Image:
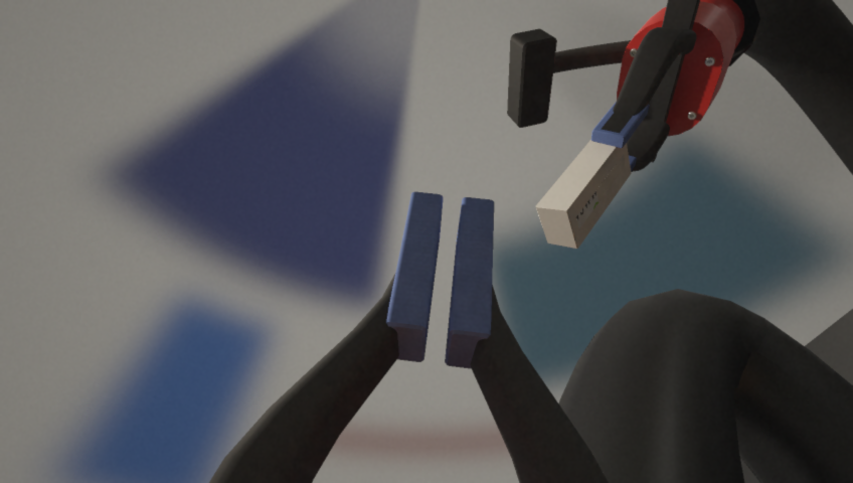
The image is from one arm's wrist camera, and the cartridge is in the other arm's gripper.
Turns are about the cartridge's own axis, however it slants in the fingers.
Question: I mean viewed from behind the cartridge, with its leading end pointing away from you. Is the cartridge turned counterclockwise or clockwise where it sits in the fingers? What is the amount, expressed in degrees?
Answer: 17 deg clockwise
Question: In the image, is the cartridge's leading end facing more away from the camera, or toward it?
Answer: toward
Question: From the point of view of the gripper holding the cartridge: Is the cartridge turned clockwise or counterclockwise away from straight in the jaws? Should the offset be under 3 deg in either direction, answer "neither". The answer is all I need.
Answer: clockwise
